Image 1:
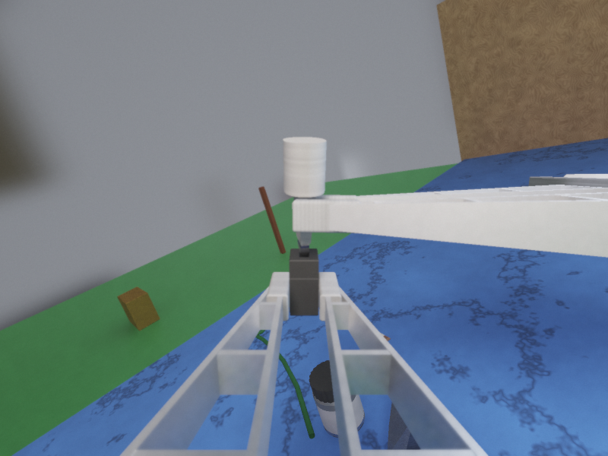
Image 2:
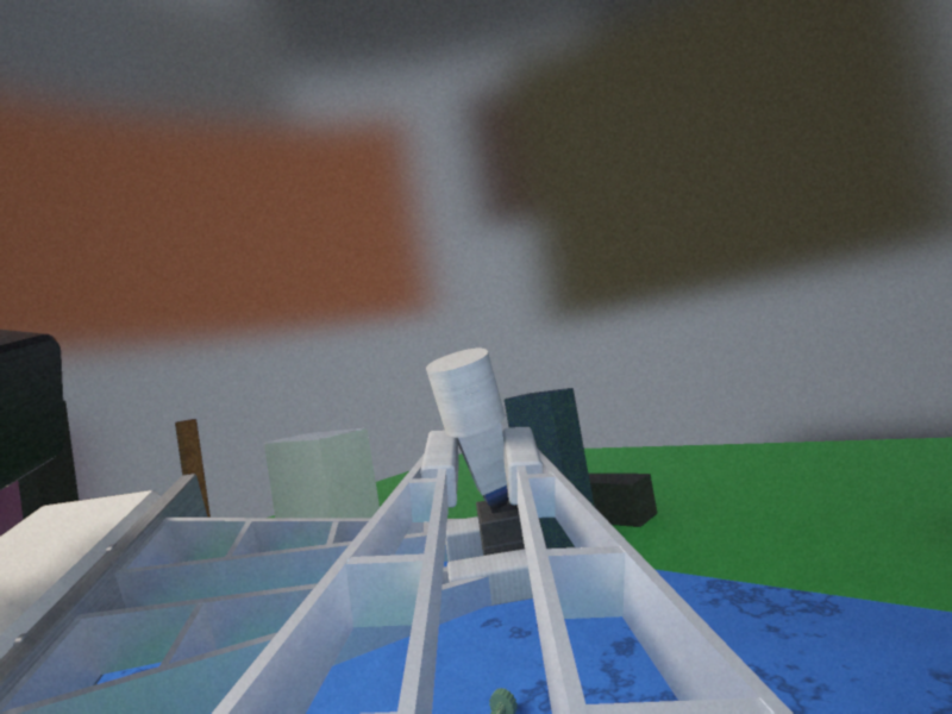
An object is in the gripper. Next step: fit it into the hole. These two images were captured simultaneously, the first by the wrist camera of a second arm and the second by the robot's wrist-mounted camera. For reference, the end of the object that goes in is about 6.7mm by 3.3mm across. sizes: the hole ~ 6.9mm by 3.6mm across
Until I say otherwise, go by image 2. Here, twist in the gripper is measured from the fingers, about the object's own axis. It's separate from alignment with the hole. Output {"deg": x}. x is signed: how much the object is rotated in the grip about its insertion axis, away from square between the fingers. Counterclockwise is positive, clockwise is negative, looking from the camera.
{"deg": 19}

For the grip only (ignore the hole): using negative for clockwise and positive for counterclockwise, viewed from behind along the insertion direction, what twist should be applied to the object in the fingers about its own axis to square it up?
-19°

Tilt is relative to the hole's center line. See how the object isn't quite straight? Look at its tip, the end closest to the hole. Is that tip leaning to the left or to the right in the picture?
Right

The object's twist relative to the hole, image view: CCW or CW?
CCW

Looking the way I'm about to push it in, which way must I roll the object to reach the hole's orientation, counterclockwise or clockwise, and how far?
Clockwise, 12°.

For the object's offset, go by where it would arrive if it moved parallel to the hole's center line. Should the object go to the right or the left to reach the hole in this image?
The right

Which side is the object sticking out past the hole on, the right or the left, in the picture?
left
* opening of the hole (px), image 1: (303, 253)
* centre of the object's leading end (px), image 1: (303, 253)
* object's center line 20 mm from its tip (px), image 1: (303, 206)
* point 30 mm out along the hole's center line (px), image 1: (303, 179)
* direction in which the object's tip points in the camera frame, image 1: [-0.01, 0.92, 0.39]
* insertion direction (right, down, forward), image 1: [0.00, 0.97, 0.26]
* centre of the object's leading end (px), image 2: (499, 505)
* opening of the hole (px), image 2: (504, 507)
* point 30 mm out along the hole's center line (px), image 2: (491, 406)
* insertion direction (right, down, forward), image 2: [0.12, 0.96, 0.24]
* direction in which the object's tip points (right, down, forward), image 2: [0.26, 0.93, 0.26]
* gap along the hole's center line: 0.6 mm
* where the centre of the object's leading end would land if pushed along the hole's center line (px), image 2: (499, 507)
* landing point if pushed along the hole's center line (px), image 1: (303, 254)

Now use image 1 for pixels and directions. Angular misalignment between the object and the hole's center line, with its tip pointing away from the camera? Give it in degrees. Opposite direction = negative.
8

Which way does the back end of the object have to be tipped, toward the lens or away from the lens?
Away from the lens
